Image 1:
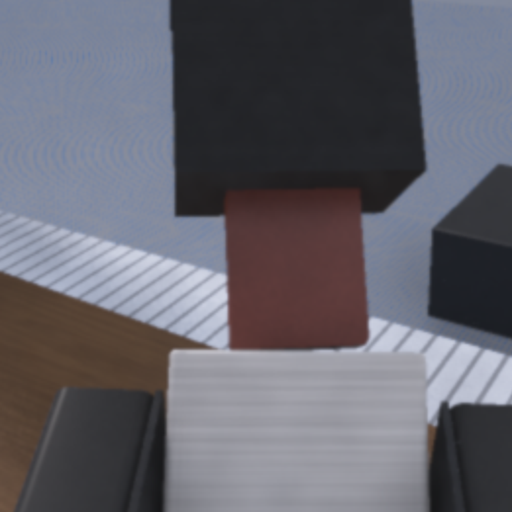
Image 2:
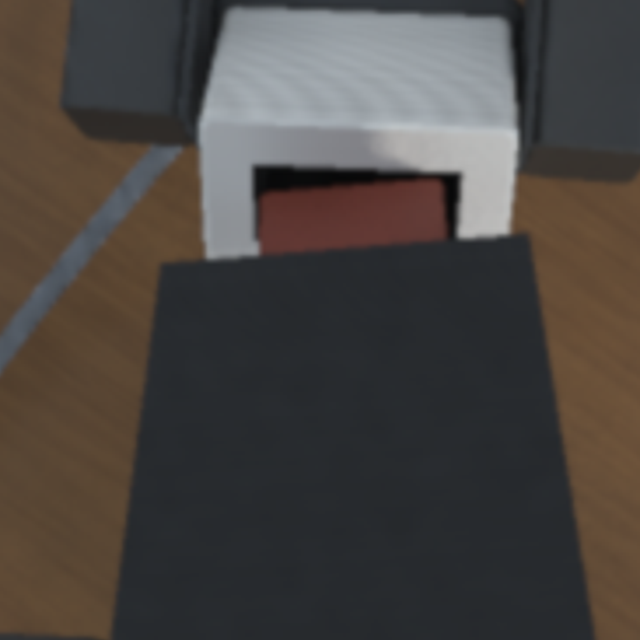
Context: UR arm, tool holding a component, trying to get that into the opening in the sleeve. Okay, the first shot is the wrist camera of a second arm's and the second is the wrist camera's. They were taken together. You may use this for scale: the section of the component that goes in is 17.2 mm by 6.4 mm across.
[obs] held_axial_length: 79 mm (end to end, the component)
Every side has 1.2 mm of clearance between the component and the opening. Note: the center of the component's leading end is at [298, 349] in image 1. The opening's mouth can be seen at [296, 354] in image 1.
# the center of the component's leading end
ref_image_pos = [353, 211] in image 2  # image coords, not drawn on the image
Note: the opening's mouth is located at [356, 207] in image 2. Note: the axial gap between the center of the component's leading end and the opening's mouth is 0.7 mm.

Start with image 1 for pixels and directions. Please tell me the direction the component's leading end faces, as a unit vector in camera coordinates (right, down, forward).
[0.05, 0.97, -0.23]
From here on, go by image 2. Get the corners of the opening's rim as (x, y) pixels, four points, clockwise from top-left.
[254, 166], [459, 174], [454, 247], [256, 238]
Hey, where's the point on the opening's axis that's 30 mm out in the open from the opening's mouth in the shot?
[339, 424]
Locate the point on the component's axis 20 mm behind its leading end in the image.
[356, 351]
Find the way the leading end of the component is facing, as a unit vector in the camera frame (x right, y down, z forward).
[-0.01, -0.64, 0.77]
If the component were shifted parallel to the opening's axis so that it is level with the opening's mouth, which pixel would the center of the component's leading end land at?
[354, 207]
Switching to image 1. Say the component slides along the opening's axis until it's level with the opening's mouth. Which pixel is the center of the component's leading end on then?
[298, 354]
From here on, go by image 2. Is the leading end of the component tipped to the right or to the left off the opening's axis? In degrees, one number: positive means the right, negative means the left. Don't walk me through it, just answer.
-3
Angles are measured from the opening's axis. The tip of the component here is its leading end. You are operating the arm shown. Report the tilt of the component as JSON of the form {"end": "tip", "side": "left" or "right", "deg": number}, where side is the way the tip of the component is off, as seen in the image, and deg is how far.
{"end": "tip", "side": "left", "deg": 3}
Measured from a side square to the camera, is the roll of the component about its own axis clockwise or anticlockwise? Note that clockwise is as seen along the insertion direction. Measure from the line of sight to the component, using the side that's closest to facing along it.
Anticlockwise
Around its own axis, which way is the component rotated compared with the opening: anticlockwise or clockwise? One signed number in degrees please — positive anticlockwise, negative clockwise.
6
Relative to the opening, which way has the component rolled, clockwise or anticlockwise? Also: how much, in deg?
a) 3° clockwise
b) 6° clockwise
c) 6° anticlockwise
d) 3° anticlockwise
c
